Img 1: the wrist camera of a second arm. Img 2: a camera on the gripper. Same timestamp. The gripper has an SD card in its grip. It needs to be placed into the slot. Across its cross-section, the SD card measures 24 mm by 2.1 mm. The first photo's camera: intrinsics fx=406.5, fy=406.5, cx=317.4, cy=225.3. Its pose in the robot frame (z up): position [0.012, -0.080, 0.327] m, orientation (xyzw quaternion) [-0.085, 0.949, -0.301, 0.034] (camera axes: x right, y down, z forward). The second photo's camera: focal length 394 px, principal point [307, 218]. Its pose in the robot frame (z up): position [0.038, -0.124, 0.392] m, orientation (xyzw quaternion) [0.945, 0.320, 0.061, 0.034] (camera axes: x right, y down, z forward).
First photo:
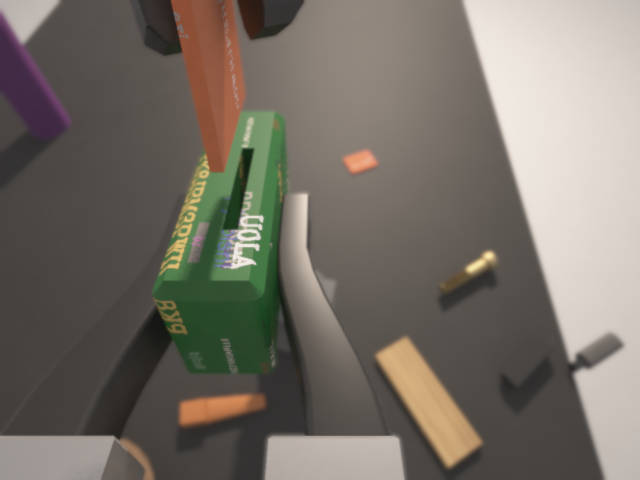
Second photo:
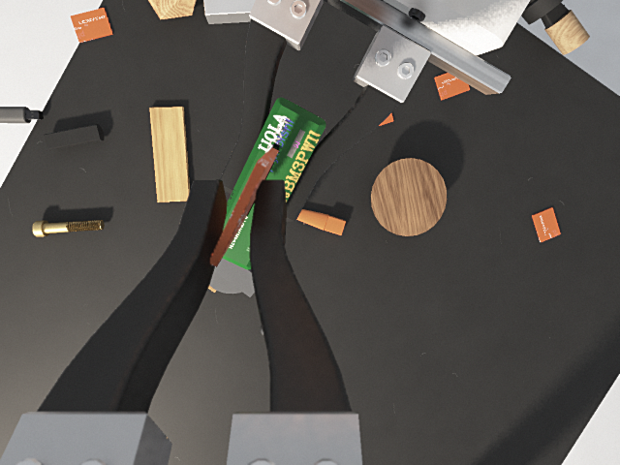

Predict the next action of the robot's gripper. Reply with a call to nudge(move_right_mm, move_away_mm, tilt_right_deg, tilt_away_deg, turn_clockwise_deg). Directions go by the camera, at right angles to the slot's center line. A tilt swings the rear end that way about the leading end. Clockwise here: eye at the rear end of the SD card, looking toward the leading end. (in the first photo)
nudge(0.2, 0.1, 0, 0, 0)
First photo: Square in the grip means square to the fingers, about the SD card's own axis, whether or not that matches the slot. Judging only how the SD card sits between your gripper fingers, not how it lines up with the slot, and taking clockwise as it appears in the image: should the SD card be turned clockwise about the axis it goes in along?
No
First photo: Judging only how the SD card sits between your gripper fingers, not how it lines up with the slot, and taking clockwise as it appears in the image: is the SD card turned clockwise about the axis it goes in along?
Yes
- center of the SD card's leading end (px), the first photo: [229, 129]
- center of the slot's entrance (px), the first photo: [240, 184]
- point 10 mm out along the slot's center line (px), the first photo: [232, 137]
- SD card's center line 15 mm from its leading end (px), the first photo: [214, 36]
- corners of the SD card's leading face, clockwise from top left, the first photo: [234, 96], [245, 96], [224, 173], [210, 173]
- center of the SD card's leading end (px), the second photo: [256, 187]
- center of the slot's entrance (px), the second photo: [260, 180]
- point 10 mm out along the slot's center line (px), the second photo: [256, 186]
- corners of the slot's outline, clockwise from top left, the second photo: [274, 142], [282, 146], [247, 216], [240, 212]
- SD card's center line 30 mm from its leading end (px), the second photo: [237, 214]
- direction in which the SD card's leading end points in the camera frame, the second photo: [0.00, -0.26, 0.97]
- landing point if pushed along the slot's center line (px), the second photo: [261, 180]
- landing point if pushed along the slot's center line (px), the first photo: [239, 184]
